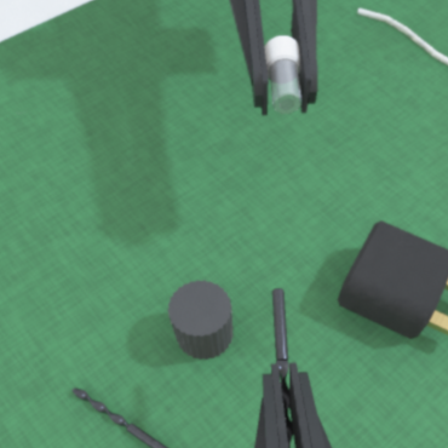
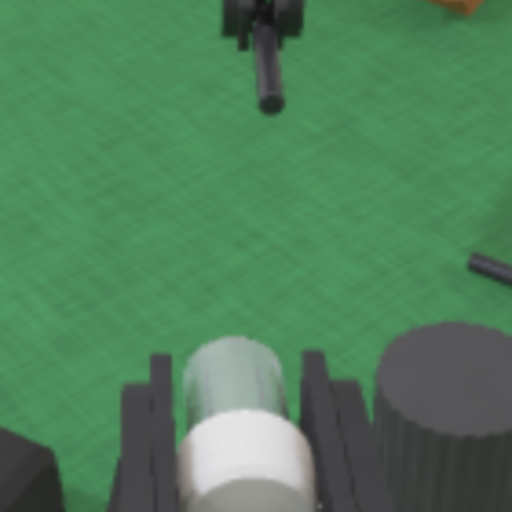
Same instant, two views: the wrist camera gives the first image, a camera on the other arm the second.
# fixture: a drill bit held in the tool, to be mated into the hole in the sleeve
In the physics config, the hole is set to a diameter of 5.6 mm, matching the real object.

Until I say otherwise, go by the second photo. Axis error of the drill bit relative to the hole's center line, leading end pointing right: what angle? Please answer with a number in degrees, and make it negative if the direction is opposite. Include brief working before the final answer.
Leading end at [271, 105]
30 mm back along its center line: [263, 21]
If it were straight, that would be at [255, 30]
The difference has a component of 9.4 px right
At about 6.16 px/mm, that's 9.4 / 6.16 = 1.5 mm
Its back end leans asin(1.5 / 30) = 3° that way, so its leading end points left
Answer: -3
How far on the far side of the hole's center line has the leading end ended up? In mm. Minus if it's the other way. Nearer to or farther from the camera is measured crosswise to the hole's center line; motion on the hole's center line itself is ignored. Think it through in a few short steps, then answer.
The second photo: leading end at [271, 105], hole at [232, 375]
The first photo: leading end at [277, 289], hole at [287, 104]
Let g be the gap along the axis, d the offset away from the second photo's camera, and s the offset to the right in the second photo
s ≈ 10.0 mm
In the second photo it looks 38.5 mm out along the axis: 0.57 g - 0.82 d + 0.05 s = 38.5
In the first photo it looks 52.4 mm out along the axis: 0.76 g + 0.62 d - 0.2 s = 52.4
Solving: g = 69.8 mm, d = 2.2 mm
Answer: +2.2
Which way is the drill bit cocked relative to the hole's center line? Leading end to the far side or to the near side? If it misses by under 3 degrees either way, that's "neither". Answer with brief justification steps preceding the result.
Leading end at [271, 105]
30 mm back along its center line: [263, 21]
If it were straight, that would be at [255, 30]
The difference has a component of 7.6 px to the near side
At about 5.78 px/mm, that's 7.6 / 5.78 = 1.3 mm
Its back end leans asin(1.3 / 30) = 2° that way, so its leading end points to the far side
Answer: neither
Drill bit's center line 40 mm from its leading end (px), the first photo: [285, 412]
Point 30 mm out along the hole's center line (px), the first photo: [296, 178]
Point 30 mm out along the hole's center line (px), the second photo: [216, 235]
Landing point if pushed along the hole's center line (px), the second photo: [330, 378]
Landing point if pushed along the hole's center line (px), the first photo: [258, 107]
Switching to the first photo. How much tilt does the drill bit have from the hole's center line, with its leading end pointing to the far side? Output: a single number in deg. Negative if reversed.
+3
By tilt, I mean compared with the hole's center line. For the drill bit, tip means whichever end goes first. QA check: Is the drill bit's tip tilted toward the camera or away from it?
The tip is tilted 3° away from the camera.
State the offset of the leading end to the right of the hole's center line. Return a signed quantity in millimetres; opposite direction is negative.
-10.3
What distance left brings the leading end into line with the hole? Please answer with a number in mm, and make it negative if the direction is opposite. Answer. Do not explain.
-10.3
